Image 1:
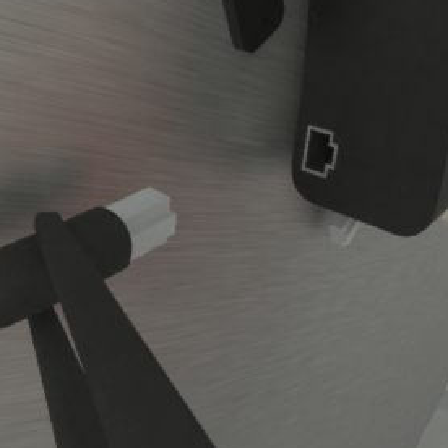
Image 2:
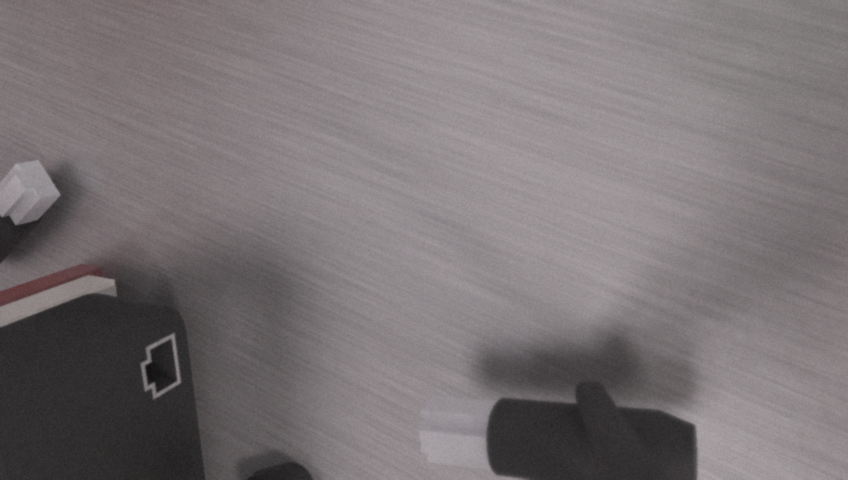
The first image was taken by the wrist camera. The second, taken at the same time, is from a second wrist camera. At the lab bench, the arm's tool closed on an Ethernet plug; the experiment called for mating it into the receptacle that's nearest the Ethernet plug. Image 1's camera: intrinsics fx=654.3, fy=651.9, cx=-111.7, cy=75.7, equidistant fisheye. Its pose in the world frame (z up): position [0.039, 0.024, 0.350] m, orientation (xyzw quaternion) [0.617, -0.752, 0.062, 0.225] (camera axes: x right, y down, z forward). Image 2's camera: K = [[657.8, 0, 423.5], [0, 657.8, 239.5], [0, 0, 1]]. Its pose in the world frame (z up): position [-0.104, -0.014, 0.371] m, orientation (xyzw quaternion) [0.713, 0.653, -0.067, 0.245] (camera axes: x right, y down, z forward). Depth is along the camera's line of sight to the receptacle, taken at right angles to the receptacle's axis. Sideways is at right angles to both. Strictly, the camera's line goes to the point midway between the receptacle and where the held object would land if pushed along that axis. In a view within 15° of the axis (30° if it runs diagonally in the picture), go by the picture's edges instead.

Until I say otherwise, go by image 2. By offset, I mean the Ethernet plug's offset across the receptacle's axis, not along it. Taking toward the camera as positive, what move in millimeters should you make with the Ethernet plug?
-1 mm
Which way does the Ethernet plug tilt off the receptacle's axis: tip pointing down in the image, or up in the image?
down
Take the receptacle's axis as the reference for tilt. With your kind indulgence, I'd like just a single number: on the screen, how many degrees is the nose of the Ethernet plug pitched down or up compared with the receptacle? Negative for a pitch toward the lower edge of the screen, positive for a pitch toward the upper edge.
-7°
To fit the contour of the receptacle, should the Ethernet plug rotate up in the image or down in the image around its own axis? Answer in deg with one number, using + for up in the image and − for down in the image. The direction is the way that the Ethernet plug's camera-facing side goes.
-2
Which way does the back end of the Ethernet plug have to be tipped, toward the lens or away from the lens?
Away from the lens
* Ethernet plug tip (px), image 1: (159, 213)
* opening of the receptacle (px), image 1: (317, 151)
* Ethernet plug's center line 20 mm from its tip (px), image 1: (92, 246)
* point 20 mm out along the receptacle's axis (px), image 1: (284, 164)
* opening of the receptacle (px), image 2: (163, 365)
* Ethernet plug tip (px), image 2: (430, 428)
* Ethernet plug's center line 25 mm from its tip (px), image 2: (547, 440)
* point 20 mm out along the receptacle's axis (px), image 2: (225, 380)
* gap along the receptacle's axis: 75 mm
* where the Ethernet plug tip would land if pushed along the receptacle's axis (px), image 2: (162, 364)
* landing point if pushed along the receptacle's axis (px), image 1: (318, 153)
